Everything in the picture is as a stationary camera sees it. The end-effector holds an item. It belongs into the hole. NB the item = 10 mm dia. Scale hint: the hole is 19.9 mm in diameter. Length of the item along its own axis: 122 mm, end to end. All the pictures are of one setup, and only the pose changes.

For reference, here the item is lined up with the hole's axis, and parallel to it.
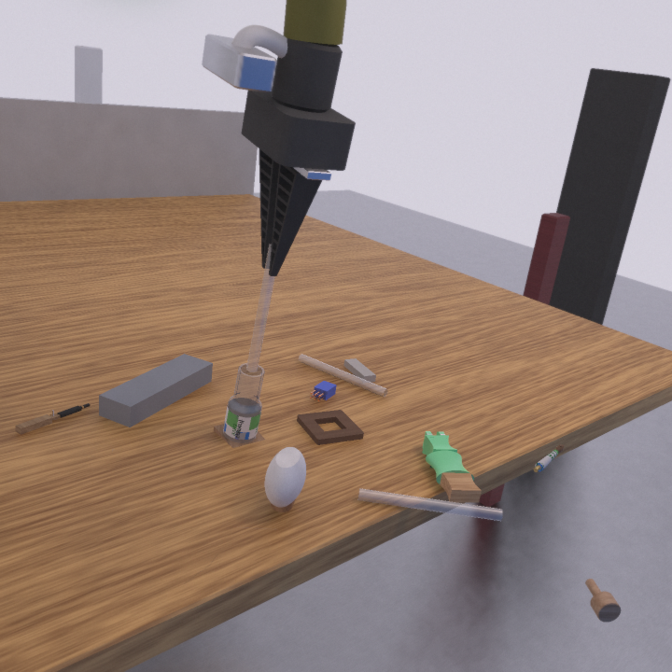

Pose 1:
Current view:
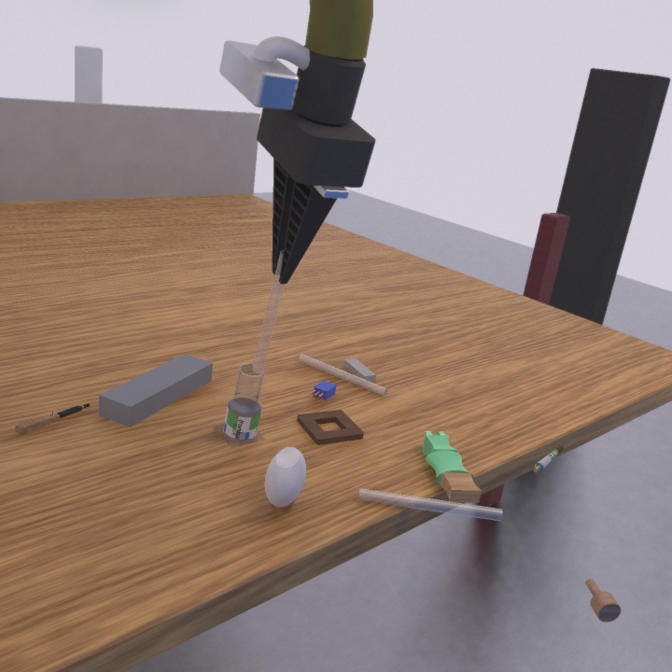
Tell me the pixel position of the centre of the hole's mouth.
[251, 369]

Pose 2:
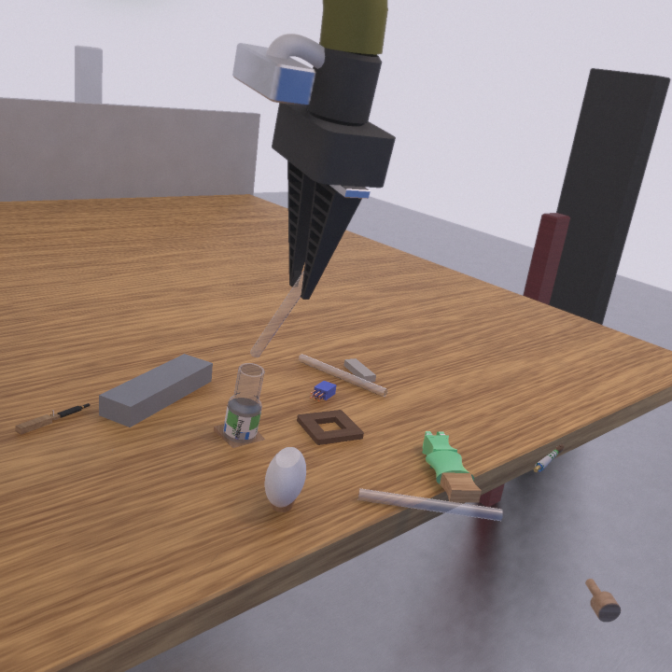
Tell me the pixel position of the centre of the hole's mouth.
[251, 369]
